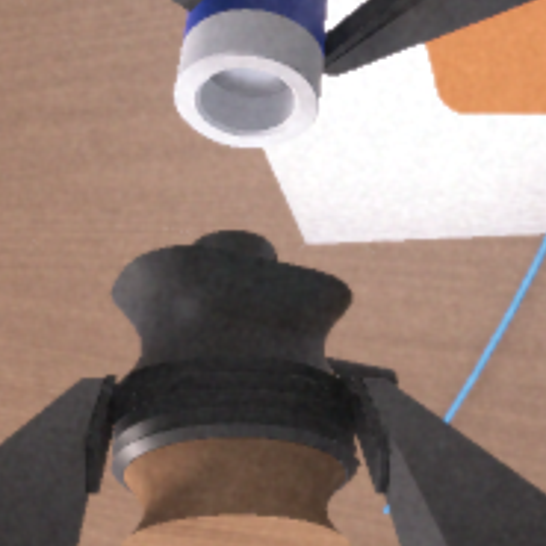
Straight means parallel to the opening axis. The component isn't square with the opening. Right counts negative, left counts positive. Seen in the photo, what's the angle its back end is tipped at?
-6°
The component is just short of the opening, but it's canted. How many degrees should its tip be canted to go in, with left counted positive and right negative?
-6°
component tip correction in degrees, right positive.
6
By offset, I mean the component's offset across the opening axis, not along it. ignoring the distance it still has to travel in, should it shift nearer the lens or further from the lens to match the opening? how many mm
nearer the lens, 4.9 mm
